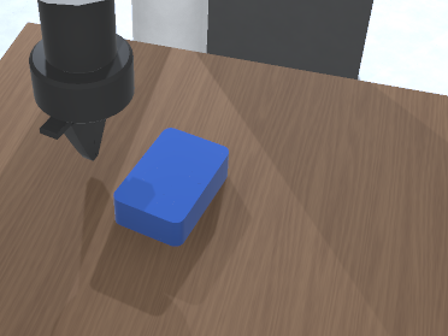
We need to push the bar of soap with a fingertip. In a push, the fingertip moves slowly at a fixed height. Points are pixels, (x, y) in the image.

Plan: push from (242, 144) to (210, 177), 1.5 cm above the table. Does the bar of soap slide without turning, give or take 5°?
No
